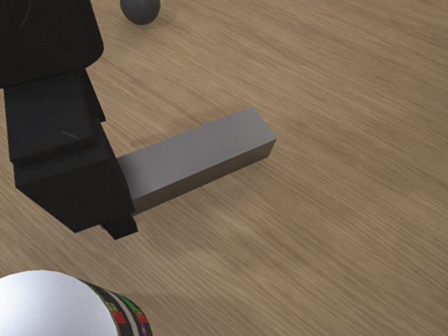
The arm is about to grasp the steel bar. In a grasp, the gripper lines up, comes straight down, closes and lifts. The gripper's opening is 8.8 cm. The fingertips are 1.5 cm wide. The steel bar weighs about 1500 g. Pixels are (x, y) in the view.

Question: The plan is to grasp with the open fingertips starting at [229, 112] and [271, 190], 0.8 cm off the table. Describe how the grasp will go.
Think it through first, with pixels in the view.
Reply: Way in: clear.
The fingers overlap it by 2.4 cm from their tips.
Width at the pads: 3.9 cm
Once gripped, the pads press on it head-on.
Weight: about 1500 g
Center of mass: [182, 164], 6.4 cm horizontally from the middle of where it's gripped
That's more twist than the pads can resist.
Answer: It swings in the fingers, since they grip too far from its center of mass.
